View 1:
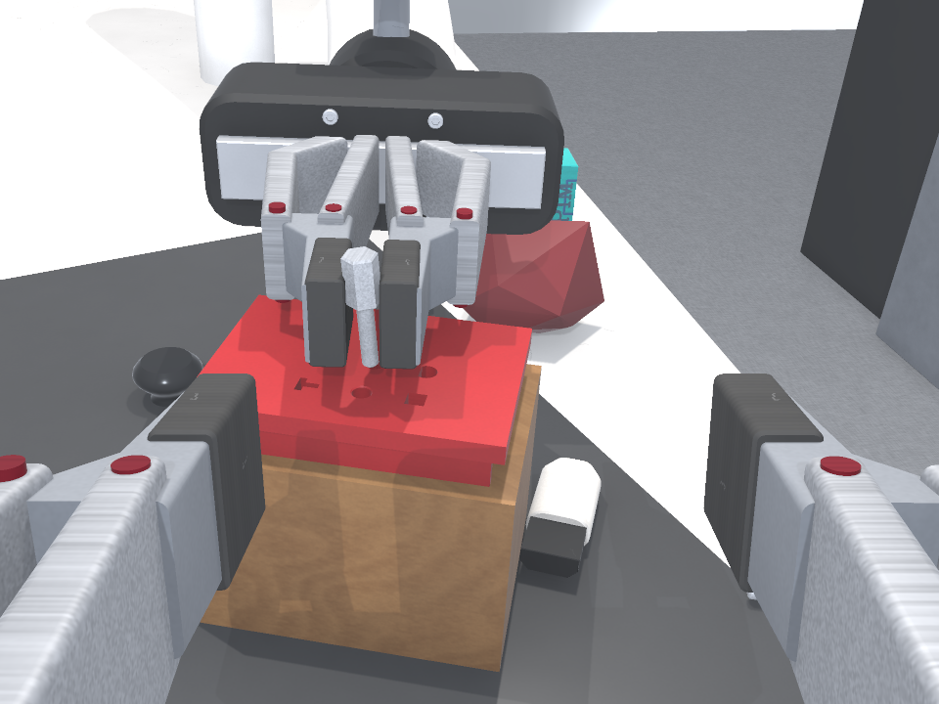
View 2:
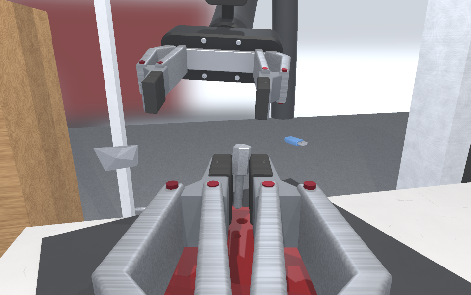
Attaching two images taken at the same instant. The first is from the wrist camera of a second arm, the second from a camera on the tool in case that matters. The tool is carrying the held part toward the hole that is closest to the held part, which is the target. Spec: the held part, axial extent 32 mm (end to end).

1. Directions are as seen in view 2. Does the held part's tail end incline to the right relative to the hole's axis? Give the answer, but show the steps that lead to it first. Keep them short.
Lower end at [237, 207]
30 mm back along its center line: [242, 149]
If it were straight, that would be at [237, 150]
The difference has a component of 4.8 px to the right
At about 2.15 px/mm, that's 4.8 / 2.15 = 2.2 mm
Its tail end leans asin(2.2 / 30) = 4° that way, so its lower end points to the left
Answer: Yes
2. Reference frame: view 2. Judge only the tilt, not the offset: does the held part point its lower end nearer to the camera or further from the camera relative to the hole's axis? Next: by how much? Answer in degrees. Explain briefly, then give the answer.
If it were straight, the held part would be seen about 61° from end-on
It's seen about 63° from end-on
Its tail end leans 63 - 61 = 2° further from the camera, so its lower end points nearer to the camera
Answer: Nearer, 2°
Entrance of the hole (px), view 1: [361, 392]
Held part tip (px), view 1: [370, 364]
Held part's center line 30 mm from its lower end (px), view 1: [359, 260]
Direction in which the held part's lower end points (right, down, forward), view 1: [0.03, 0.83, 0.56]
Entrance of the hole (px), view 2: [242, 220]
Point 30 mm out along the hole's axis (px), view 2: [242, 165]
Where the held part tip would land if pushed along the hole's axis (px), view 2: [237, 221]
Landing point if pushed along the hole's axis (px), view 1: [370, 390]
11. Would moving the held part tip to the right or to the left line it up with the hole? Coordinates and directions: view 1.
Left
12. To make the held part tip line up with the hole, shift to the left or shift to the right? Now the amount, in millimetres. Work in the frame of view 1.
Left, 2.4 mm
